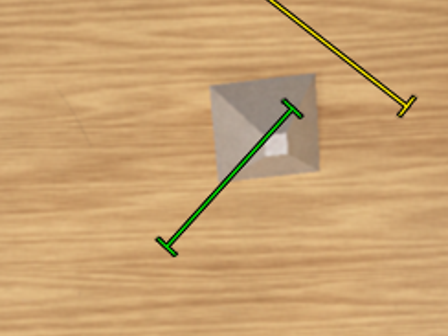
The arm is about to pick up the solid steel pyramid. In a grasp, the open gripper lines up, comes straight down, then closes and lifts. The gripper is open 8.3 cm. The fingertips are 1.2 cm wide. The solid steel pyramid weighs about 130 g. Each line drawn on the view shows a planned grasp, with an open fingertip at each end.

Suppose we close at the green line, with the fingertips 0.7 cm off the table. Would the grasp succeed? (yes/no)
no
